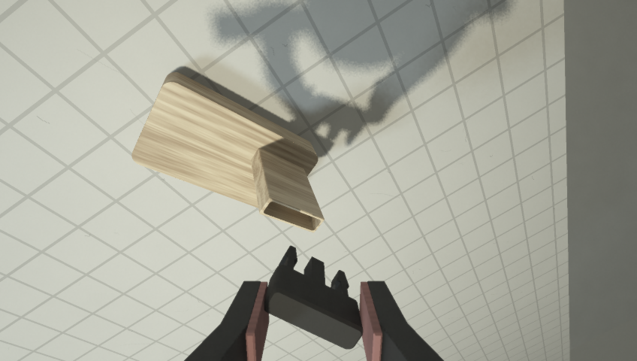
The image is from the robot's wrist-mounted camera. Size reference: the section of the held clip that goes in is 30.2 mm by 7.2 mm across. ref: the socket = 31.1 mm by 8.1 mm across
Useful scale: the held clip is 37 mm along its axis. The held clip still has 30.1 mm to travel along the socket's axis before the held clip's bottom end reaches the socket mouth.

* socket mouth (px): (293, 216)
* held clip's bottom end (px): (314, 265)
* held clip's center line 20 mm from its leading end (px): (314, 291)
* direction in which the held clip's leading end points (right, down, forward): [0.00, -0.26, 0.97]
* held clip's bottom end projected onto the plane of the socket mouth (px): (299, 220)
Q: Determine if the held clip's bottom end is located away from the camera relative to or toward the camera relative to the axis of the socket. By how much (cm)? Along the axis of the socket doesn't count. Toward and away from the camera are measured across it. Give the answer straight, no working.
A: 0.36 cm away
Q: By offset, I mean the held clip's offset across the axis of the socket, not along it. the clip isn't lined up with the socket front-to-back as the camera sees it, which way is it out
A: back, away from the camera
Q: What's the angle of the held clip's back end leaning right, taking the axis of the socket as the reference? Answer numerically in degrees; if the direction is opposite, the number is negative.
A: -9
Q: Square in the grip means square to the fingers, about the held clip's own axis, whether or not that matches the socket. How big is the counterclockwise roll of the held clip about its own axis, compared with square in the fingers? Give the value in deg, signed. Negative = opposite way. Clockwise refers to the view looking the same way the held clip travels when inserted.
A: -29
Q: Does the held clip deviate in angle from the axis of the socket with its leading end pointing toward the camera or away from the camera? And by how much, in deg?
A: 23 deg away
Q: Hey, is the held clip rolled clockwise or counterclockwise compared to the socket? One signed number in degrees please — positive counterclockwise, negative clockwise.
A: +4
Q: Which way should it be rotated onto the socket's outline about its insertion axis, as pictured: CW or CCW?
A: CW
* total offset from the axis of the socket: 0.45 cm
